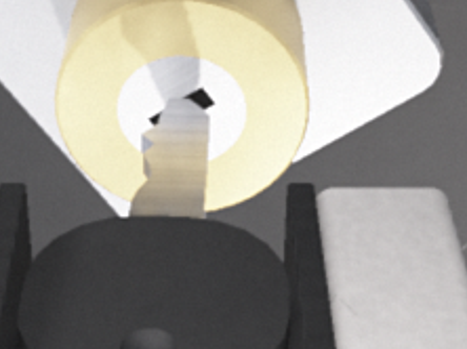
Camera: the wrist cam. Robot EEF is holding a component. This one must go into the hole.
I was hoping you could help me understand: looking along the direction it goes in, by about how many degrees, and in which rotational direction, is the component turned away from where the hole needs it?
35° clockwise
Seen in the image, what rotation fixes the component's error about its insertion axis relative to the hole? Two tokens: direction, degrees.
anticlockwise 35
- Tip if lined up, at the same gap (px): (181, 112)
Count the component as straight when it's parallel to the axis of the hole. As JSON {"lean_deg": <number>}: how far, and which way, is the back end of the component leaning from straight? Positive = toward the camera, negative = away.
{"lean_deg": 2}
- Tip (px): (178, 107)
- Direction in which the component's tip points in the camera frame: [0.05, -0.43, 0.90]
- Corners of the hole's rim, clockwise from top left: (146, 118), (202, 85), (216, 103), (161, 135)
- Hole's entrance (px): (181, 111)
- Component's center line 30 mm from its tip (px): (155, 312)
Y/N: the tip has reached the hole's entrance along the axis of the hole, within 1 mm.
Yes
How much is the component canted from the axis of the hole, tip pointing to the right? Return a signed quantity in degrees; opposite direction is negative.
1
